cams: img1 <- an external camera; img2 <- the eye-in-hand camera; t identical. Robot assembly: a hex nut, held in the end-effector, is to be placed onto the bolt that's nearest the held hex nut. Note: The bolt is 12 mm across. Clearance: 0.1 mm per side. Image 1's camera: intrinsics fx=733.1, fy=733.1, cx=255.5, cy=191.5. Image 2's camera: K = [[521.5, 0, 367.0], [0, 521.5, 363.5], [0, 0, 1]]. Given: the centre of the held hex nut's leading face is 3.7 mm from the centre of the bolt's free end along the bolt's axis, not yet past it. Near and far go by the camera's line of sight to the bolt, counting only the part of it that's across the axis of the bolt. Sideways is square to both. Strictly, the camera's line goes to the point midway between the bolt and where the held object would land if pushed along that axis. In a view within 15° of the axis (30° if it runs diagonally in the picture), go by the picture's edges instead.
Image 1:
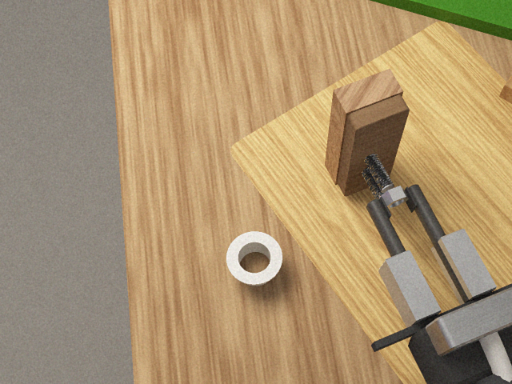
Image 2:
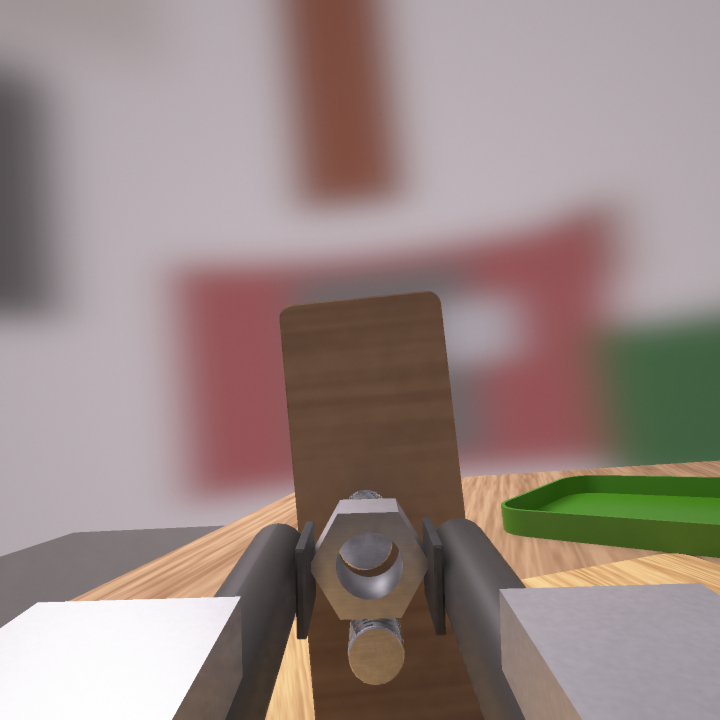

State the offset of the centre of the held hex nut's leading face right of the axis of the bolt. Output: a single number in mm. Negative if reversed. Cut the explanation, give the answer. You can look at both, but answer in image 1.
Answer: +0.8
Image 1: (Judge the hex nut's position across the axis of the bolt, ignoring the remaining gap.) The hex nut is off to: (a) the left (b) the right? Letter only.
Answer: b
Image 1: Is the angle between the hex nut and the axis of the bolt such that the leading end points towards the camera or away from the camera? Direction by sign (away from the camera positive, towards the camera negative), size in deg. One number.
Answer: -4
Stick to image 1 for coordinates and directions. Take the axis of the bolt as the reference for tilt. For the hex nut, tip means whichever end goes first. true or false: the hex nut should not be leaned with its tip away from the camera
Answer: false
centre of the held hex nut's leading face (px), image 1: [391, 192]
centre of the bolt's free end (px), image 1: [388, 188]
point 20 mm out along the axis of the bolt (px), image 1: [399, 210]
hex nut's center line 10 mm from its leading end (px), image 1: [396, 203]
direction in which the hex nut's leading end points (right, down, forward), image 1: [-0.38, -0.86, 0.34]
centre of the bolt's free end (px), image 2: [365, 542]
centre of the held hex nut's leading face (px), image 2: [369, 546]
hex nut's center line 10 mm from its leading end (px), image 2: [369, 565]
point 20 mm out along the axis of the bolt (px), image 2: [364, 572]
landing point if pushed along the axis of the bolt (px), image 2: [369, 541]
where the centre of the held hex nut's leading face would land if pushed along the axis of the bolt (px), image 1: [388, 188]
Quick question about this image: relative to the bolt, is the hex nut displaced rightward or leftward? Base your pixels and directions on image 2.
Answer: It's displaced rightward.
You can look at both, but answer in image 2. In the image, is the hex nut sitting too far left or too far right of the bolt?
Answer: Right
